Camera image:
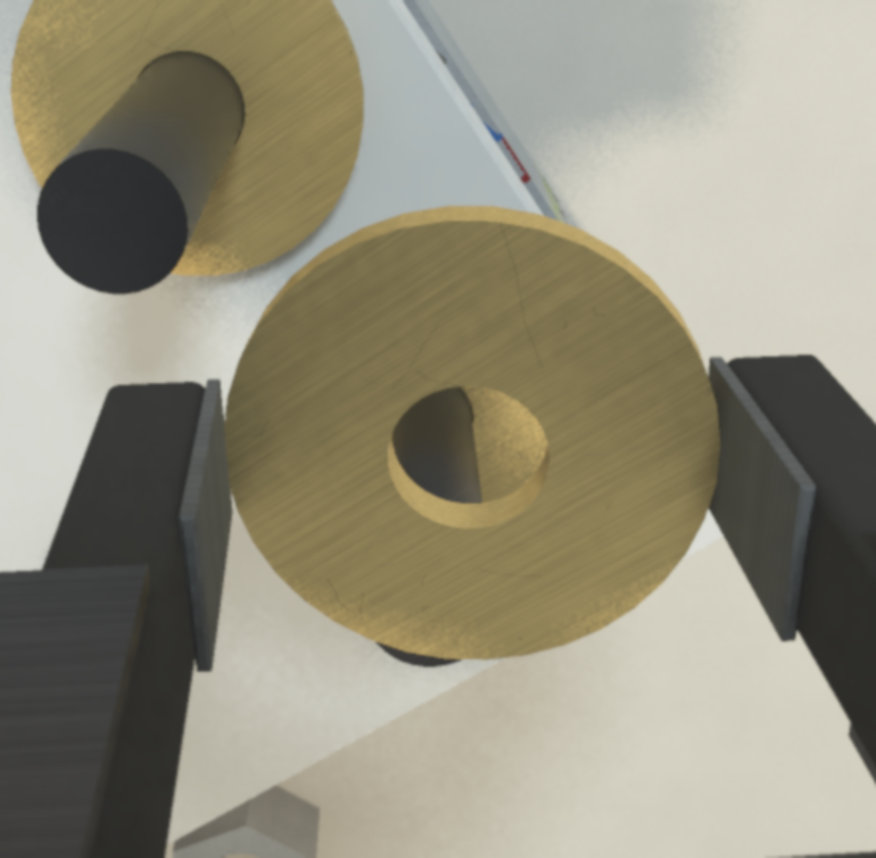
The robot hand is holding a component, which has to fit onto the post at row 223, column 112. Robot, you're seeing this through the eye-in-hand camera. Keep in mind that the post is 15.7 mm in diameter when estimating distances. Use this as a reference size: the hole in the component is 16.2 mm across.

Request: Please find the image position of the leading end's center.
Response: [469, 436]

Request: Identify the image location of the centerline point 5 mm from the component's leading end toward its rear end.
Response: [468, 459]

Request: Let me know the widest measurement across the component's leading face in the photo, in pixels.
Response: 478

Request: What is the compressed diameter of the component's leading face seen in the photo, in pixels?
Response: 425

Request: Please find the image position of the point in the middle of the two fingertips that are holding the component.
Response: [466, 435]

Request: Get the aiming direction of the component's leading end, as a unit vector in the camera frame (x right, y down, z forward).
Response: [0.07, -0.45, 0.89]

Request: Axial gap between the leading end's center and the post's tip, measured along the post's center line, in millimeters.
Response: 9.7 mm

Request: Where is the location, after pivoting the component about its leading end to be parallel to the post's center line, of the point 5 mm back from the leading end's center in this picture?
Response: [471, 458]

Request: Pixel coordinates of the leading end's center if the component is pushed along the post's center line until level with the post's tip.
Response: [464, 397]

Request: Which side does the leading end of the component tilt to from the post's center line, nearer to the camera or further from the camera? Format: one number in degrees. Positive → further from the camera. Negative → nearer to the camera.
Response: -1.6

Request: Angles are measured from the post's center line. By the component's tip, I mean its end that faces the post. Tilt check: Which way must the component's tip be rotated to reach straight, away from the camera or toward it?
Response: The tip must be rotated 1.6° away from the camera.

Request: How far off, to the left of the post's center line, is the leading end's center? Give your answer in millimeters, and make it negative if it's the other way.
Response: -40.4

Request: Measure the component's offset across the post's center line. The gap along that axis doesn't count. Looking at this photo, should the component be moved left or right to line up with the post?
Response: It should be moved left.

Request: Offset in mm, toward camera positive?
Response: -11.5 mm

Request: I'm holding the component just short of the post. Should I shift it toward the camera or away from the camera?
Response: I should shift it toward the camera.
